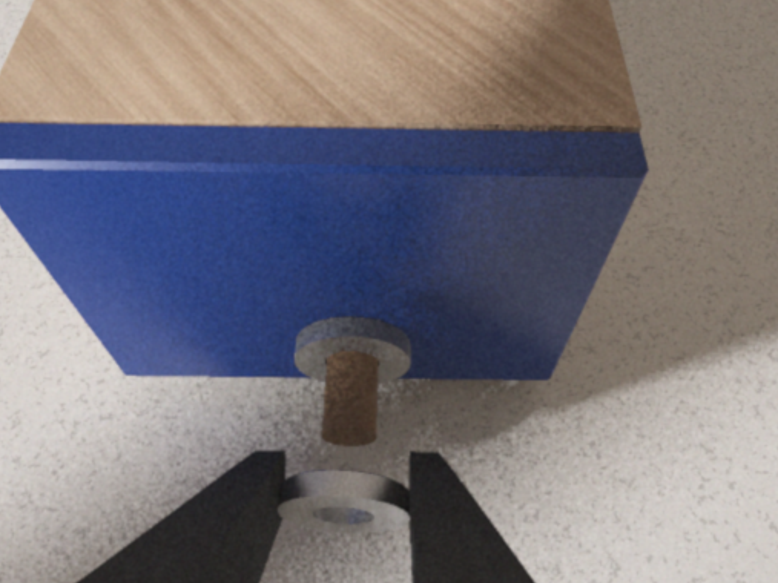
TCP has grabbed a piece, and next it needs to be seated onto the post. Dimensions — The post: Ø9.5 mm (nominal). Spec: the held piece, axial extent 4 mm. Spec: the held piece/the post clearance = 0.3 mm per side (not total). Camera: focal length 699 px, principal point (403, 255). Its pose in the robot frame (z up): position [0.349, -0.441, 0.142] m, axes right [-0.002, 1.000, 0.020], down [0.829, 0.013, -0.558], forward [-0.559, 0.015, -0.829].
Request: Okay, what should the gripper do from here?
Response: Tilt the piece's tail end 2° right, pivoting on its leading end. Shift the piece 1.1 mm away from the camera. Then slide it straight on.

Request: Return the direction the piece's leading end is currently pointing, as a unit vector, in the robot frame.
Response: [-1.00, 0.04, -0.03]

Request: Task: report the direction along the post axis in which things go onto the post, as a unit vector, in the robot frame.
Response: [-1.00, 0.00, 0.00]

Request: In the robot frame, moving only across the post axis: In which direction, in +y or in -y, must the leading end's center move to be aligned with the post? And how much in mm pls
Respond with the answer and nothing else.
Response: 0.0 mm

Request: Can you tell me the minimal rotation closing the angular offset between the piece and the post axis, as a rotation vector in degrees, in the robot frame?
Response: [0, 1, 2]

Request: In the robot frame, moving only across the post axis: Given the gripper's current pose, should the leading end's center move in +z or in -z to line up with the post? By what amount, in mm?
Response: 1.1 mm -z

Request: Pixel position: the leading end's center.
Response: (345, 490)

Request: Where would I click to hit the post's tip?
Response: (349, 437)

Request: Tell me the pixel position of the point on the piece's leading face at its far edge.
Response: (344, 508)

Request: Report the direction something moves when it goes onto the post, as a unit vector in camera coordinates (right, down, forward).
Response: [0.00, -0.83, 0.56]

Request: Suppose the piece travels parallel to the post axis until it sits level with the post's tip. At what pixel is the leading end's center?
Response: (348, 435)

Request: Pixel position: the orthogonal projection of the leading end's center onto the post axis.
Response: (346, 492)

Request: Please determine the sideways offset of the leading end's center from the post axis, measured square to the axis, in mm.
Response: 1.1
